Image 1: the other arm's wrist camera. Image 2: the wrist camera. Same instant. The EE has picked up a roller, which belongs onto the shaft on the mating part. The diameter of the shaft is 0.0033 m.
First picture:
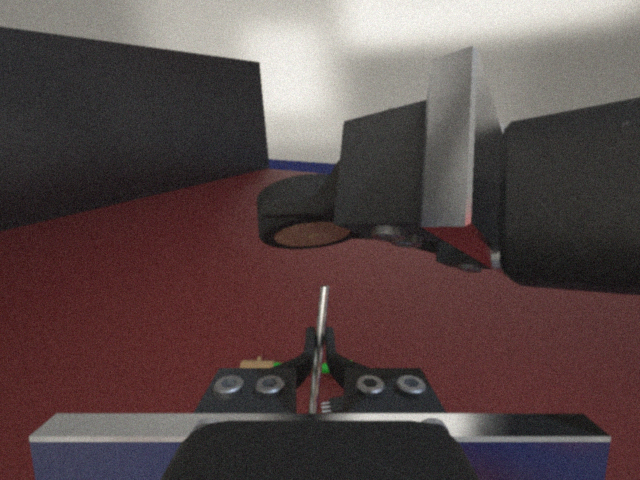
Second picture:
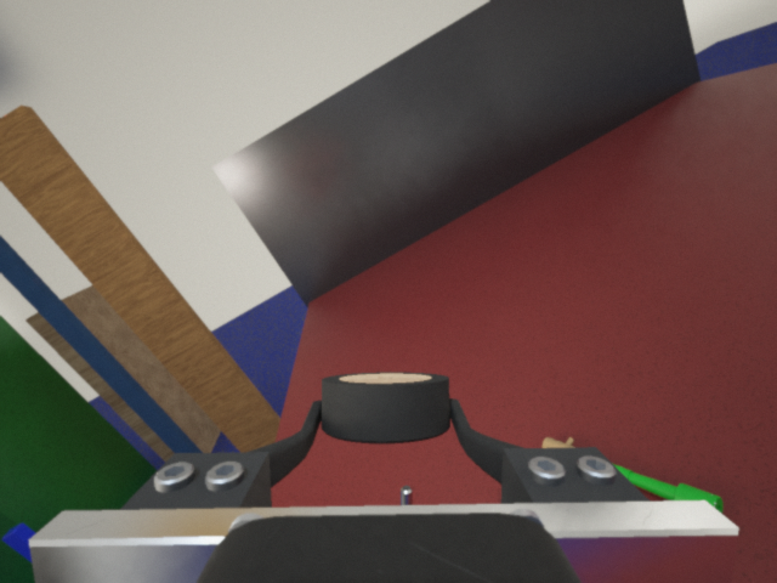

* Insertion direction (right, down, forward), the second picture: [0.01, 0.99, 0.14]
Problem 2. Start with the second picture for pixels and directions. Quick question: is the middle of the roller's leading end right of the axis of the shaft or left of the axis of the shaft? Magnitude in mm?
Left, 5.5 mm
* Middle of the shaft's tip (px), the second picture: (406, 488)
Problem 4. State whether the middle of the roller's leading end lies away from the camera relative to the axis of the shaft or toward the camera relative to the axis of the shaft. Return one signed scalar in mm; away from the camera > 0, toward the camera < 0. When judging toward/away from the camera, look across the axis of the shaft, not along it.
3.2
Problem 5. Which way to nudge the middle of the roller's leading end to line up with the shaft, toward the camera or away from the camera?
Toward
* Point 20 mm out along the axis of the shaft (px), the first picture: (330, 227)
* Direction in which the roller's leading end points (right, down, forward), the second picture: [0.01, 0.99, -0.12]
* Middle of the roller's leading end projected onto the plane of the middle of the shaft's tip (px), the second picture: (386, 480)
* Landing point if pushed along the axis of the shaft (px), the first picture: (307, 283)
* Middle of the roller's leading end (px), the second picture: (386, 427)
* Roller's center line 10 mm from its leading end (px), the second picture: (385, 390)
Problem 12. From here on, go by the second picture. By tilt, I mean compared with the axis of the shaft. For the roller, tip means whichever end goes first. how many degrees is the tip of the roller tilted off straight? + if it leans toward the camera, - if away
+15°
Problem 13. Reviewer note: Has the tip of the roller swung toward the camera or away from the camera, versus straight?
The tip has swung 15° toward the camera.
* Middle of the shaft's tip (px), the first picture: (325, 285)
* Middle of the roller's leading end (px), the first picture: (312, 235)
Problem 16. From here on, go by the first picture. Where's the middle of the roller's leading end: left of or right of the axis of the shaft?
Left
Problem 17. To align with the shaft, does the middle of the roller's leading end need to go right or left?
Right
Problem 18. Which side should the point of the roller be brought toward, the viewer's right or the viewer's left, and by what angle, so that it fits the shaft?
The viewer's left, 12°
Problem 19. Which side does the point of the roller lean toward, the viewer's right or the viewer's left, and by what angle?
The viewer's right, 12°
